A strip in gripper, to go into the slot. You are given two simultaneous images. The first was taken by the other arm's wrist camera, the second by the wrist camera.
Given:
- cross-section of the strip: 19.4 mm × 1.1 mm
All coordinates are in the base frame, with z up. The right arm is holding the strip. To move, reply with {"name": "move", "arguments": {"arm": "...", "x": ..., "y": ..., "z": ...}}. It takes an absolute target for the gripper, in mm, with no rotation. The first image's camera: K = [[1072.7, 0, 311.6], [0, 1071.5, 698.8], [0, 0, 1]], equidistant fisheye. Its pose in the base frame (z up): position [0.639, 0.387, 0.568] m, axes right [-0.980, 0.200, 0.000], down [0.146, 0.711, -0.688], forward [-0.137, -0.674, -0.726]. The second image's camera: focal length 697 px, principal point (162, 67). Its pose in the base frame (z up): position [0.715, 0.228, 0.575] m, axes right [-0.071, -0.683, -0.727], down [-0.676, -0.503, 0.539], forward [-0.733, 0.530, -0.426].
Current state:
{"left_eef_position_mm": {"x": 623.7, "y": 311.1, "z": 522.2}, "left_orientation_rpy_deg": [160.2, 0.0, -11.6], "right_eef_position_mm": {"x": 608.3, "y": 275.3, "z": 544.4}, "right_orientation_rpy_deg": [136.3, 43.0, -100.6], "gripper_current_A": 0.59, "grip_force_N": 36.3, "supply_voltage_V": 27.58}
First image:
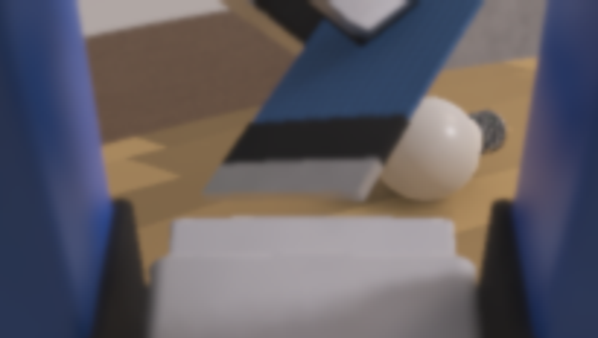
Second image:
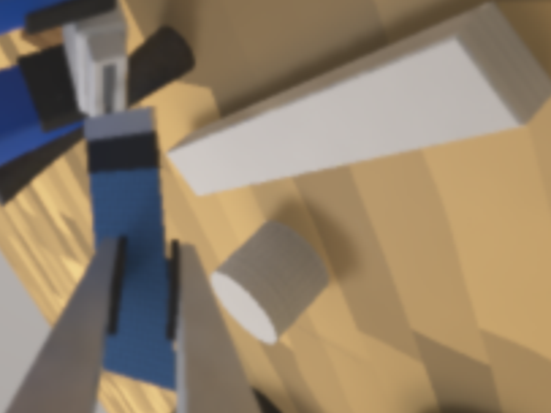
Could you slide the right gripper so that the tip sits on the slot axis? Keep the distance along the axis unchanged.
{"name": "move", "arguments": {"arm": "right", "x": 605.2, "y": 276.0, "z": 544.5}}
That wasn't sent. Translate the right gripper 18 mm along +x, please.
{"name": "move", "arguments": {"arm": "right", "x": 626.3, "y": 275.3, "z": 544.4}}
